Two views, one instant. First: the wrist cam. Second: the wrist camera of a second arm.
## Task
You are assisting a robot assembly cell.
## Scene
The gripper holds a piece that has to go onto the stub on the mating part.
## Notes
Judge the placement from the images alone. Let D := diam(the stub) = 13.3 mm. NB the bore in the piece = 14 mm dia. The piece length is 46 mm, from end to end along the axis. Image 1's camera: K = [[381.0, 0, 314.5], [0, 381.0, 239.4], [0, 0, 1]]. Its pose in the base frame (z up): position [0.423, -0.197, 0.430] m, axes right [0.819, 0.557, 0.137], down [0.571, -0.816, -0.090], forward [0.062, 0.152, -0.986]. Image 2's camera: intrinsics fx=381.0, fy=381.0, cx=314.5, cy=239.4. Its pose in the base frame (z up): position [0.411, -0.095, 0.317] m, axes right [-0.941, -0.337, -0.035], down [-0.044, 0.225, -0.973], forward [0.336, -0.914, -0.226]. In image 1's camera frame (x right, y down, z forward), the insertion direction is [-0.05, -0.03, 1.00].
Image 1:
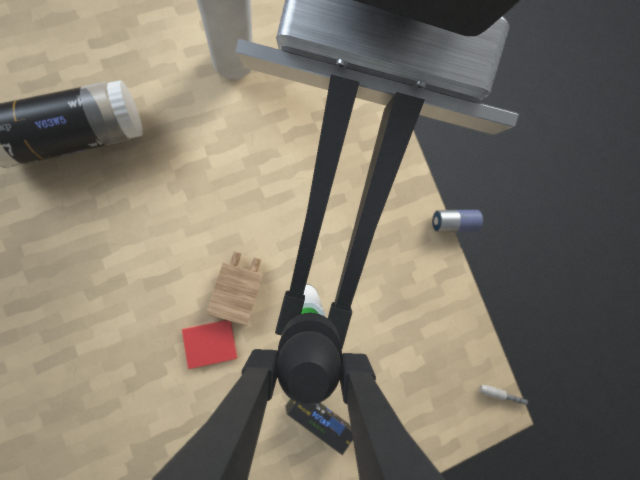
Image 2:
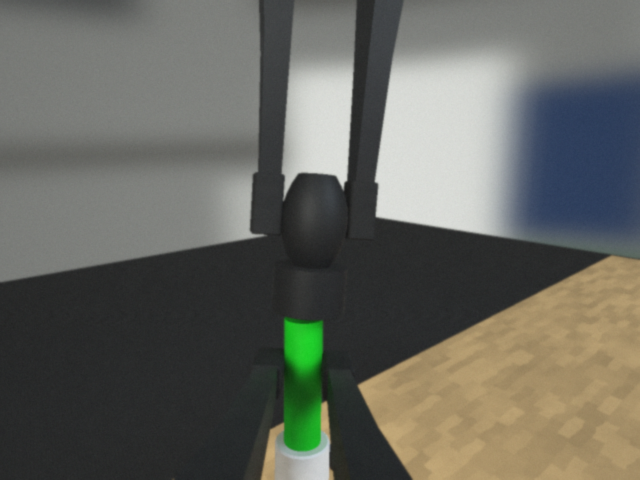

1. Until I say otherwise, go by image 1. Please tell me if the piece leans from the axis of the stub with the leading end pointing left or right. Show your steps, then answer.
Leading end at (310, 341)
30 mm back along its center line: (309, 365)
If it were straight, that would be at (313, 367)
The difference has a component of 4.2 px left
At about 2.87 px/mm, that's 4.2 / 2.87 = 1.5 mm
Its tail end leans asin(1.5 / 30) = 3° that way, so its leading end points right
Answer: right

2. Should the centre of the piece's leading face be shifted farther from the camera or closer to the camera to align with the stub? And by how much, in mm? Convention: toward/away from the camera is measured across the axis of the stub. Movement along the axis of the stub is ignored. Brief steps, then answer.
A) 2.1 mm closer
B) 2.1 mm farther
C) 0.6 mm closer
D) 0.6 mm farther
Image 1: leading end at (310, 341), stub at (311, 343)
Image 2: leading end at (307, 309), stub at (303, 318)
Let g be the gap along the axis, d the offset away from image 1's camera, and s the offset to the right in image 1
s ≈ -0.6 mm
In image 1 it looks -1.0 mm out along the axis: 0.3 g + 0.96 d + 0.01 s = -1.0
In image 2 it looks 2.9 mm out along the axis: 0.96 g + 0.27 d - 0.11 s = 2.9
Solving: g = 3.6 mm, d = -2.1 mm
Answer: B

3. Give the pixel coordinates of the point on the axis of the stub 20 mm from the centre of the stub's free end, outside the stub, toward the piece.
(314, 359)

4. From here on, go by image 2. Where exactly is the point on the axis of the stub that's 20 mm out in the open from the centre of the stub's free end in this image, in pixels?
(304, 261)

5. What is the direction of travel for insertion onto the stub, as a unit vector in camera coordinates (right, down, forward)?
[-0.01, 1.00, 0.09]

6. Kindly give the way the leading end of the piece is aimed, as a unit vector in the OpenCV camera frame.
[-0.07, 0.99, 0.10]

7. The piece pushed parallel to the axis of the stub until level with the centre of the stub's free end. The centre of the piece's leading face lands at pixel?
(307, 319)

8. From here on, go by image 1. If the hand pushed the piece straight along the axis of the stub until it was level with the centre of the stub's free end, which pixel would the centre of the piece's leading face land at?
(309, 339)

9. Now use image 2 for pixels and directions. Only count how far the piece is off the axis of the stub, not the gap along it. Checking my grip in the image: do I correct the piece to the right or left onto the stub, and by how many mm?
Left, 1.3 mm

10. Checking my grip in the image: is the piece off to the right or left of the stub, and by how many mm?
Right, 1.3 mm
